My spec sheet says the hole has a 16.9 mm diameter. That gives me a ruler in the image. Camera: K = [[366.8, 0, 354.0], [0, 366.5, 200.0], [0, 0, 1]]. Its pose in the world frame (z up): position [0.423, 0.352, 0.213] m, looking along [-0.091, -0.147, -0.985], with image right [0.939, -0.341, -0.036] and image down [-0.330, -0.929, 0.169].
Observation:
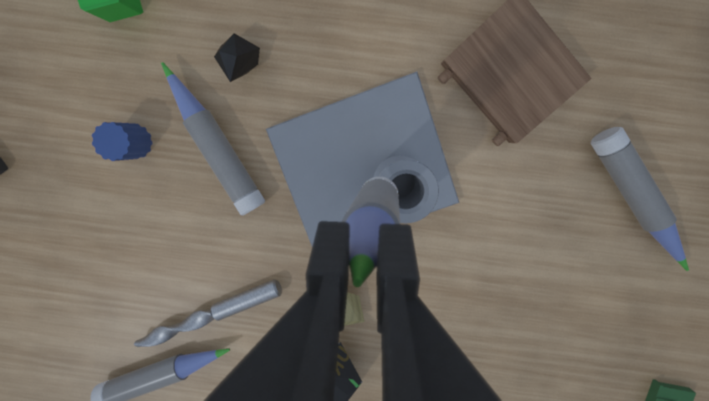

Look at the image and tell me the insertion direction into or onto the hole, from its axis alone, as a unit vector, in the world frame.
[0.00, 0.00, -1.00]
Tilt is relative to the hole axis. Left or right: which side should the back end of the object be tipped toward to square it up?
Right
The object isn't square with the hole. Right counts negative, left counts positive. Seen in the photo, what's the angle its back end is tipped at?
4°
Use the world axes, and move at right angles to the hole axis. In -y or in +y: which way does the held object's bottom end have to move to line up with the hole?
-y
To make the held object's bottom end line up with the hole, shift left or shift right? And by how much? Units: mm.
right, 13.1 mm
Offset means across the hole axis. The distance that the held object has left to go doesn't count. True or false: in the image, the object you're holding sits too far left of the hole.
True
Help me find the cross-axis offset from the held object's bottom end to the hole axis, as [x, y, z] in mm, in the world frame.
[11.9, -5.4, 0.0]
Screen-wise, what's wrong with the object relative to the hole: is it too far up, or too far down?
It's too far up on the screen.
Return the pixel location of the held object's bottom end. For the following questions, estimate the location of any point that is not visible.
x=379, y=195
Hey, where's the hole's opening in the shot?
x=406, y=192
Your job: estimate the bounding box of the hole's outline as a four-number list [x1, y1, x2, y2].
[388, 173, 424, 209]
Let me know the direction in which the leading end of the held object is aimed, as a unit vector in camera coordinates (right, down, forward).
[0.11, -0.18, 0.98]
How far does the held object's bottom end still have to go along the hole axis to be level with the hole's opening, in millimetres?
Can't tell exactly when looking along the axis: about 5 to 23 mm. A look from the side would help.
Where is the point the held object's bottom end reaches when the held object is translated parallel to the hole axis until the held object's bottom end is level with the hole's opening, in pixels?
x=378, y=189
